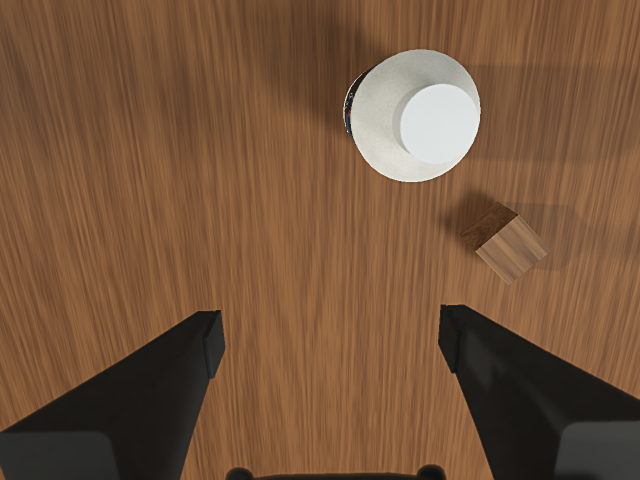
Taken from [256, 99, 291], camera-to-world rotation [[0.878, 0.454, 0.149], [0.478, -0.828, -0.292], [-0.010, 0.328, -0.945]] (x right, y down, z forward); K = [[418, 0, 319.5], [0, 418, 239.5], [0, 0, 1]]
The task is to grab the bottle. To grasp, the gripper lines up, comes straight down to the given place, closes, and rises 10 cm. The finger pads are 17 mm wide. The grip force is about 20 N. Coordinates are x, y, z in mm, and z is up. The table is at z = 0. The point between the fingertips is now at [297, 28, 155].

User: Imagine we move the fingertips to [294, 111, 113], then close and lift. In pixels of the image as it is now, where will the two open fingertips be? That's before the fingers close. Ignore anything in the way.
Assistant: [321, 115] and [519, 109]

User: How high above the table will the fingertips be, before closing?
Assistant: 113 mm

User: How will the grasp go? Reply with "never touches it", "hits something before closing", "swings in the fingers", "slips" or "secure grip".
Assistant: secure grip

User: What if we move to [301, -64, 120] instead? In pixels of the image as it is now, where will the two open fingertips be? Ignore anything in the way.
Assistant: [171, 432] and [326, 430]

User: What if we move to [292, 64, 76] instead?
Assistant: [275, 194] and [429, 189]
